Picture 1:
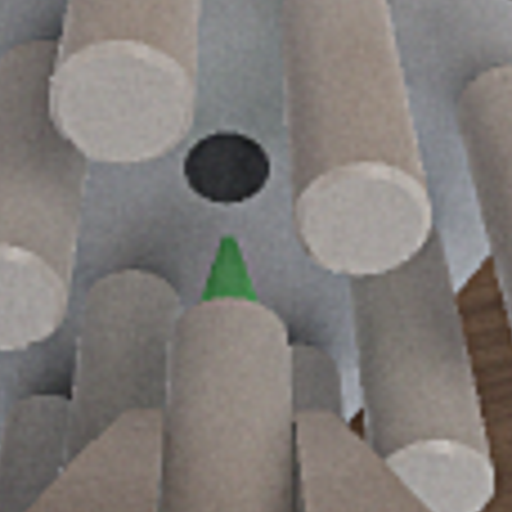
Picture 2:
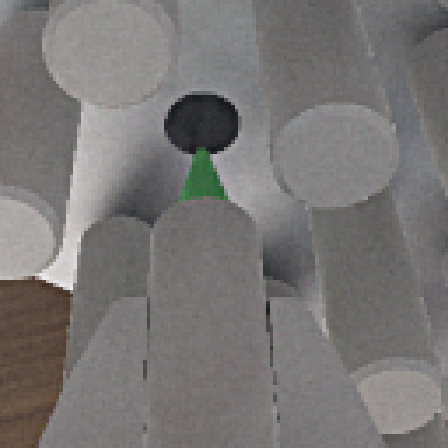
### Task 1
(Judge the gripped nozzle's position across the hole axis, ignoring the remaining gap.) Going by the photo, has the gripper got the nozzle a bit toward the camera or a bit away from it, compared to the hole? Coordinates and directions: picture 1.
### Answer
A bit away from the camera, 2.9 mm.
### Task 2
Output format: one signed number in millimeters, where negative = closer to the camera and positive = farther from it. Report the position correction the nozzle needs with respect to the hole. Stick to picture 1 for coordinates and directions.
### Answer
-2.9
